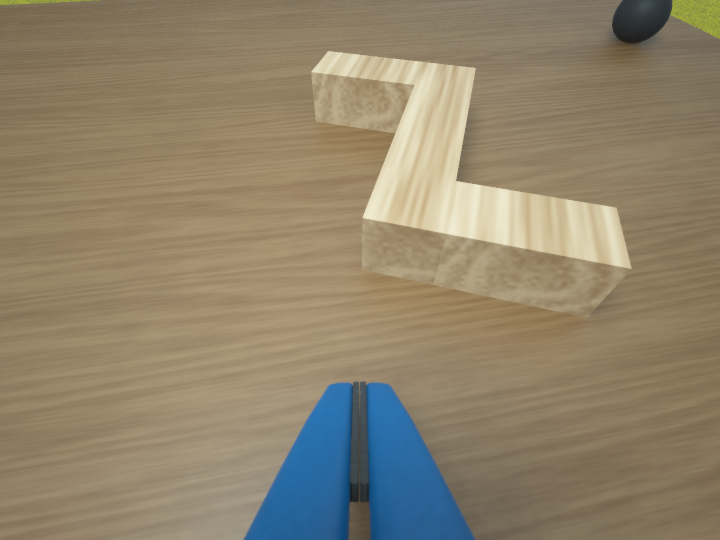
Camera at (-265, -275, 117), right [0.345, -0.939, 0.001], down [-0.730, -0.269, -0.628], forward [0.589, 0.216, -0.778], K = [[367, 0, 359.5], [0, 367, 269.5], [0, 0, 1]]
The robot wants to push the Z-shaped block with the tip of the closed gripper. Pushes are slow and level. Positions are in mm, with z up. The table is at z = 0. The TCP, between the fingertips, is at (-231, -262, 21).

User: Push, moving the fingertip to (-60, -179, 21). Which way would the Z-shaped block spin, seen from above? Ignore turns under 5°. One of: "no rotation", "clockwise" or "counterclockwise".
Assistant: clockwise

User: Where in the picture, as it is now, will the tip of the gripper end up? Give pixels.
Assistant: (328, 74)

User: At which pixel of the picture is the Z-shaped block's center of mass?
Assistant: (427, 153)

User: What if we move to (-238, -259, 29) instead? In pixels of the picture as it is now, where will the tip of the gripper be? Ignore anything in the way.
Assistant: (335, 397)

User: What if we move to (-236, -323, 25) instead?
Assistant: (617, 502)
